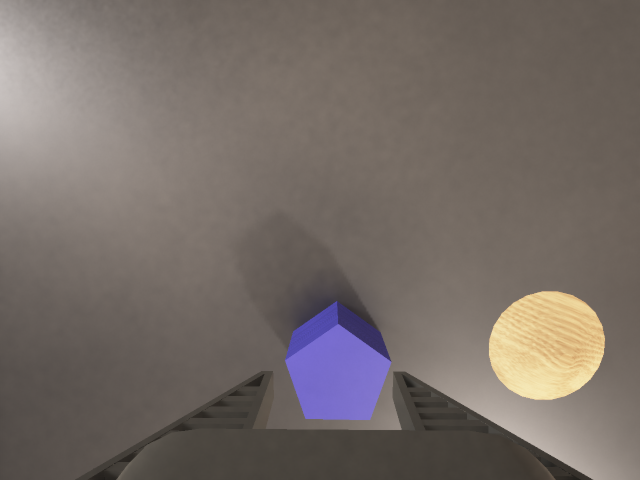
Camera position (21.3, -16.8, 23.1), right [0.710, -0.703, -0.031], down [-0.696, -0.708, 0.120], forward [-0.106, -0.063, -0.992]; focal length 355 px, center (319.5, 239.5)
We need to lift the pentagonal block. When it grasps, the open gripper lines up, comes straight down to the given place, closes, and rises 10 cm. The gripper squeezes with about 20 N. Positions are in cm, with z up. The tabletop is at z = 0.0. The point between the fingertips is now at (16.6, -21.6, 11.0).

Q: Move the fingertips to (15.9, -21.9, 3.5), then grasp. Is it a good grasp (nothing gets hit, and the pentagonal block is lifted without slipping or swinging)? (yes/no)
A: no

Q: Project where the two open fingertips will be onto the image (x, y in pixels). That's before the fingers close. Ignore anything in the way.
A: (289, 327) and (364, 327)

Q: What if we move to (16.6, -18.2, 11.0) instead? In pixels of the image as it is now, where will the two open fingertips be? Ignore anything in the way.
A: (206, 319) and (326, 319)

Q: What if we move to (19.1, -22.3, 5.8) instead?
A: (334, 307) and (421, 307)

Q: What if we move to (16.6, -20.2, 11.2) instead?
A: (245, 361) and (367, 361)

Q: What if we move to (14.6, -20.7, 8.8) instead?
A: (234, 374) and (334, 375)
